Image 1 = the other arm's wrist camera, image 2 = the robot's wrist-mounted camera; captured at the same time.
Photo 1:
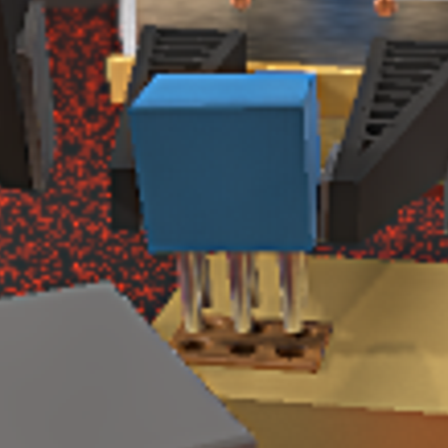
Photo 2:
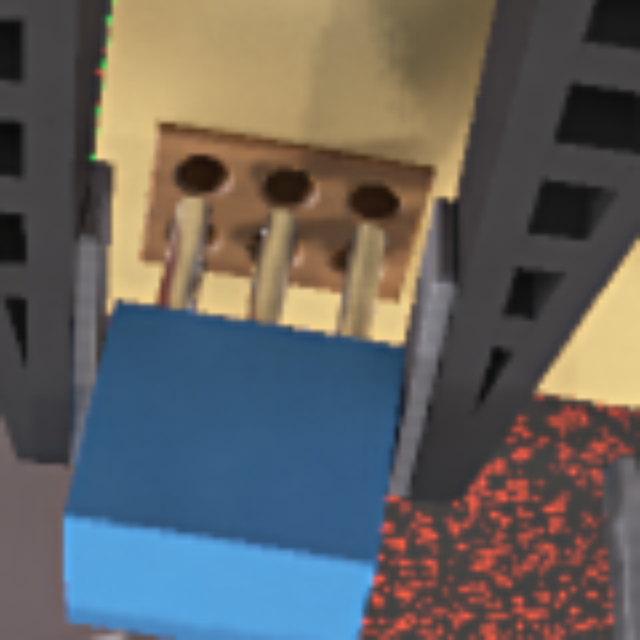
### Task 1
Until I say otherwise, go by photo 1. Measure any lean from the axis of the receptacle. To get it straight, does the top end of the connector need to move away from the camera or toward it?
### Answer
Away
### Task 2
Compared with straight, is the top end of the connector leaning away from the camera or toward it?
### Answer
Toward
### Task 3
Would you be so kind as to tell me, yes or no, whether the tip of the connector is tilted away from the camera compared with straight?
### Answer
Yes
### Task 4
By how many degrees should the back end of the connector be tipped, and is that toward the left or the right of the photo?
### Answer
3.6°, toward the right.
